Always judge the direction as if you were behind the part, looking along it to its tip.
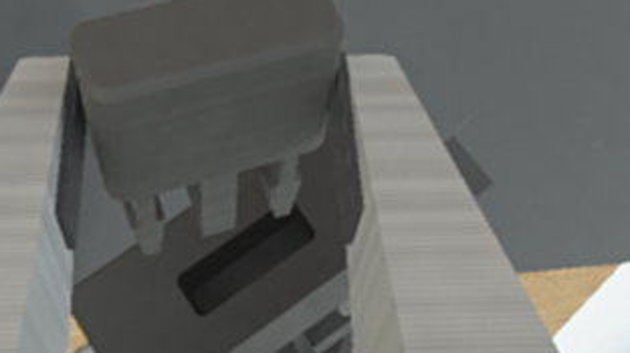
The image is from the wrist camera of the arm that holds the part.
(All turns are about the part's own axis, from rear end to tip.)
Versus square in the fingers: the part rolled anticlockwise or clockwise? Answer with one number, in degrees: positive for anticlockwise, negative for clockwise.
+17
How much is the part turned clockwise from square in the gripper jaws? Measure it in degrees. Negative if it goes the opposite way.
-17
